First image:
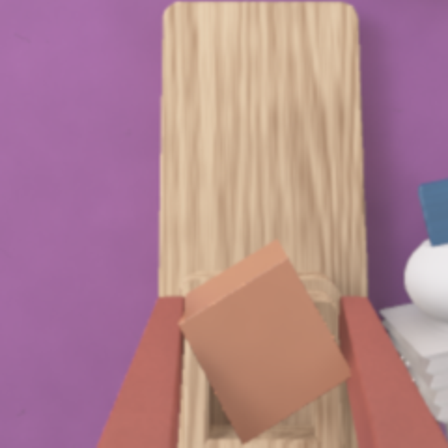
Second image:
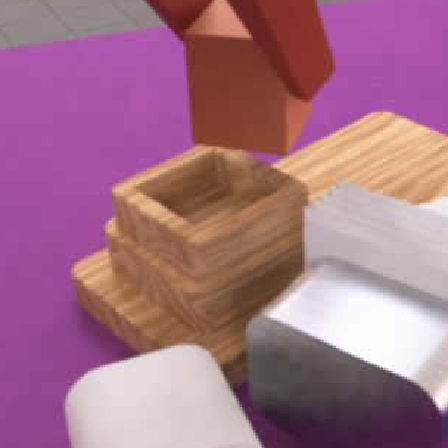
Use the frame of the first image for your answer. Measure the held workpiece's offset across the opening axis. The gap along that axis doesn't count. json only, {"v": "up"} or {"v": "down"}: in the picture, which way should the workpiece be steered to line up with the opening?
{"v": "down"}
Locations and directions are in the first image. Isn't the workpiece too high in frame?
Yes
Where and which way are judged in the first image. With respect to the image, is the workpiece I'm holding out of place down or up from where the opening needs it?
up
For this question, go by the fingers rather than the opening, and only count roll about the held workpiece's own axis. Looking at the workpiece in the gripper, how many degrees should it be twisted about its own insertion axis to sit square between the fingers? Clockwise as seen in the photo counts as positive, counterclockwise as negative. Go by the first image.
30°
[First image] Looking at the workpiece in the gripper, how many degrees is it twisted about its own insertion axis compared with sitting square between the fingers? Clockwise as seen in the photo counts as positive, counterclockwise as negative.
-30°
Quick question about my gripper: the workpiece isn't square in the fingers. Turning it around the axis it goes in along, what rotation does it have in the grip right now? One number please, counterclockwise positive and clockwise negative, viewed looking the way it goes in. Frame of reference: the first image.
30°
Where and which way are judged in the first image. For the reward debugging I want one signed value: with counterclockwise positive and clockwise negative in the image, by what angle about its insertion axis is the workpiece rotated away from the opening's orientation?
30°
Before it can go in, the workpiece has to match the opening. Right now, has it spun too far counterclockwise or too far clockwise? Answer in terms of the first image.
counterclockwise
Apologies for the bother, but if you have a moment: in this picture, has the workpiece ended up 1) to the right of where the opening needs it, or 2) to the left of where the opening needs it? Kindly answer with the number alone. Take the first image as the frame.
2
